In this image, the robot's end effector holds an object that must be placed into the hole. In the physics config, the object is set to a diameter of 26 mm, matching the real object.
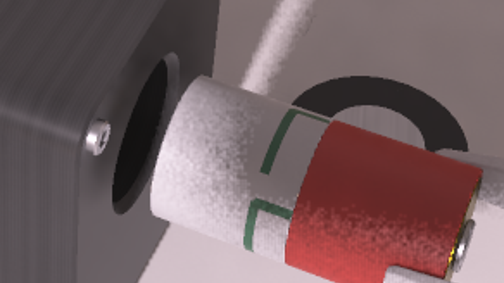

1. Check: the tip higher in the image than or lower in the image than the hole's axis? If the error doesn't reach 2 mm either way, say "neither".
neither
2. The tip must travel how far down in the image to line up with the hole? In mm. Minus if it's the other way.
0
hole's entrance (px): x=146, y=133
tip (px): x=177, y=144
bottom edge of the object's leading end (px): x=153, y=215
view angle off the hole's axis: 76°
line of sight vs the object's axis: 77°
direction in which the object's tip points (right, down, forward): [-0.89, -0.29, 0.34]
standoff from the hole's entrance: 6 mm
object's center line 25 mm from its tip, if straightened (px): x=314, y=193
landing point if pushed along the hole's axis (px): x=146, y=133
